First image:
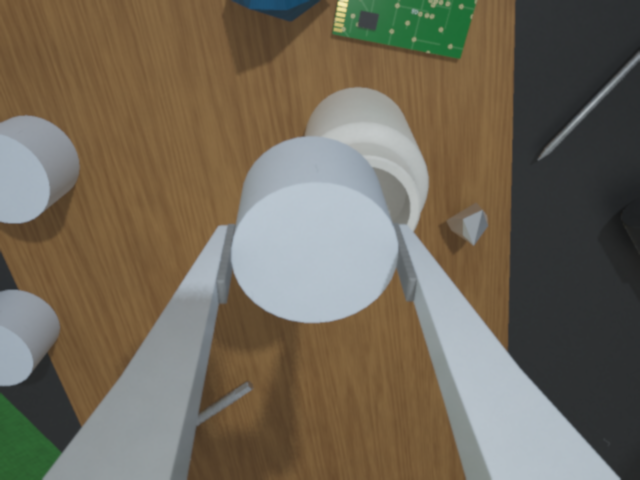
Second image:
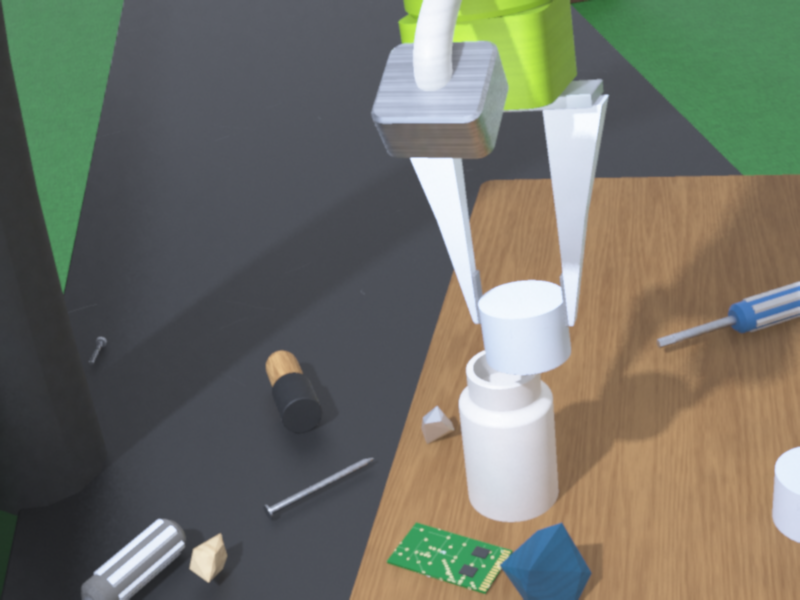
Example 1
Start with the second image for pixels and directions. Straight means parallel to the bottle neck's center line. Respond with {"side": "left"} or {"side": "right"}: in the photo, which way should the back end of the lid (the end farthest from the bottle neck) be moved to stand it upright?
{"side": "right"}

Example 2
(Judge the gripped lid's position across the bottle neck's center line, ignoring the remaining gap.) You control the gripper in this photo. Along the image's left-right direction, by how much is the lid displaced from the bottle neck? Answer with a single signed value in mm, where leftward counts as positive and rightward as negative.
-13.2 mm

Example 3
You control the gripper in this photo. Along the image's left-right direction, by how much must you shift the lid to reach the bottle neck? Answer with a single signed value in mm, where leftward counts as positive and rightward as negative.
+13.2 mm

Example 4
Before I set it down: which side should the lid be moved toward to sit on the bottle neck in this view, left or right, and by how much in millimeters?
Left, 13.2 millimeters

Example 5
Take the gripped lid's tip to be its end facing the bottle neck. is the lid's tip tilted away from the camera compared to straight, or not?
no

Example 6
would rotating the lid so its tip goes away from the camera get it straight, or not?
yes

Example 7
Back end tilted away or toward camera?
away

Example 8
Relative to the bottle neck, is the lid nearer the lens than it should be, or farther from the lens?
Nearer

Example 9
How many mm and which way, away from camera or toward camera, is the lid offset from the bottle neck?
13.2 mm toward the camera.
